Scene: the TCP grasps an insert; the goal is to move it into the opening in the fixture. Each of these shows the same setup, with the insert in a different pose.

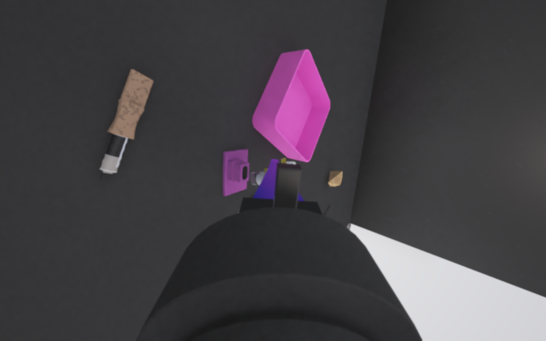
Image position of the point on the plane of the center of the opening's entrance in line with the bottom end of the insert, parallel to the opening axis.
[244, 175]
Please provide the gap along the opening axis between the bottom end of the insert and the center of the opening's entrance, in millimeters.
12.2 mm

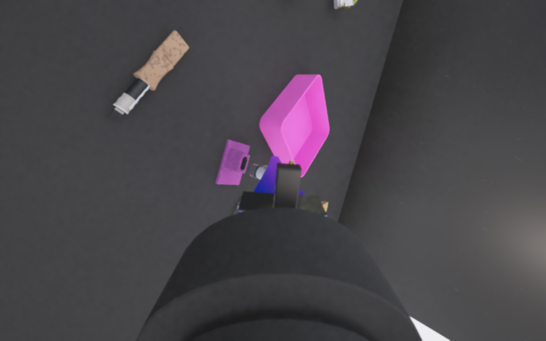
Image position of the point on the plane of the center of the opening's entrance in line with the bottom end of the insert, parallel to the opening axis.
[242, 165]
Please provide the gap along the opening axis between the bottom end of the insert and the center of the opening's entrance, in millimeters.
16.5 mm

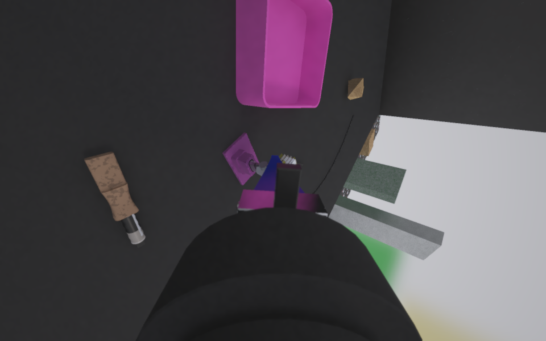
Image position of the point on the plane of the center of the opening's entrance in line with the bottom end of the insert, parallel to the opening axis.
[252, 165]
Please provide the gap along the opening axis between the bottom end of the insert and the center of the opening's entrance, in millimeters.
0.4 mm

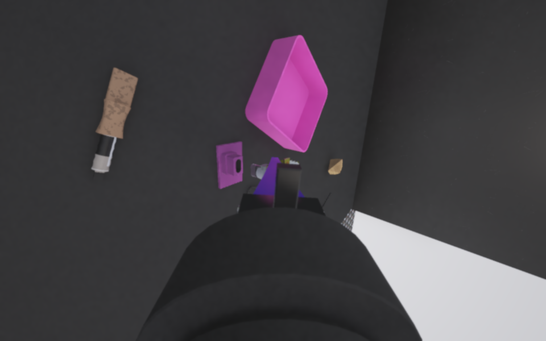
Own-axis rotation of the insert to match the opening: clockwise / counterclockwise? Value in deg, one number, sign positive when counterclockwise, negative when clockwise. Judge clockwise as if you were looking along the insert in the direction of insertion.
0
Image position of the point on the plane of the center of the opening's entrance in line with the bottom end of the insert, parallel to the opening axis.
[240, 165]
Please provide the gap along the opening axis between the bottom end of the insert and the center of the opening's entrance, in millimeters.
21.0 mm

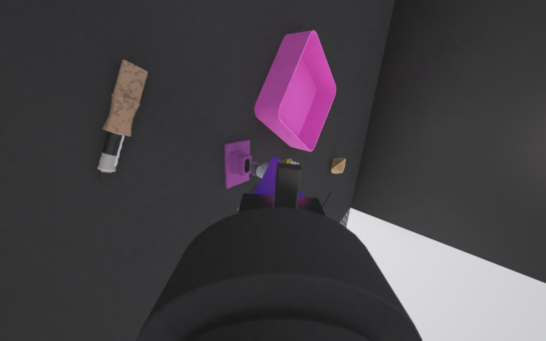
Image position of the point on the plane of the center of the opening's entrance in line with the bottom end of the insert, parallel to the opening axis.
[247, 165]
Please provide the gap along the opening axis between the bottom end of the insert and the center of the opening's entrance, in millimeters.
7.8 mm

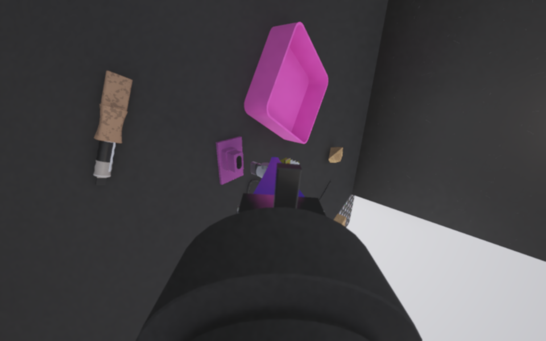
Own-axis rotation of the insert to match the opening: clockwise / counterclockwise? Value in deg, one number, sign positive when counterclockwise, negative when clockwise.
0
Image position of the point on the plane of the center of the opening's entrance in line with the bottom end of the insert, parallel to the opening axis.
[239, 162]
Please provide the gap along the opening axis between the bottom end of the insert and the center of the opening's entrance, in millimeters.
21.6 mm
